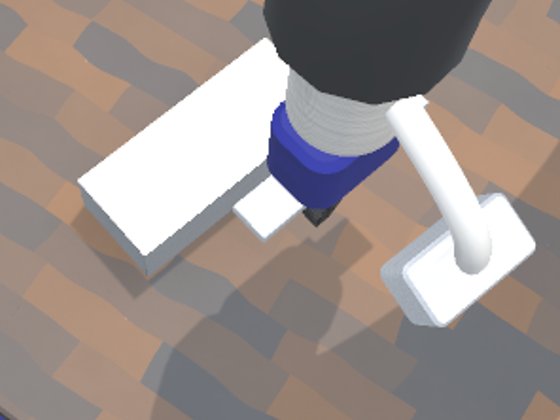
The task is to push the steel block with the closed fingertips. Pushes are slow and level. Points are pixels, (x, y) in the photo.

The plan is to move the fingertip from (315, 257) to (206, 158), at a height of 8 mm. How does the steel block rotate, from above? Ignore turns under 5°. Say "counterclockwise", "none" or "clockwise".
none
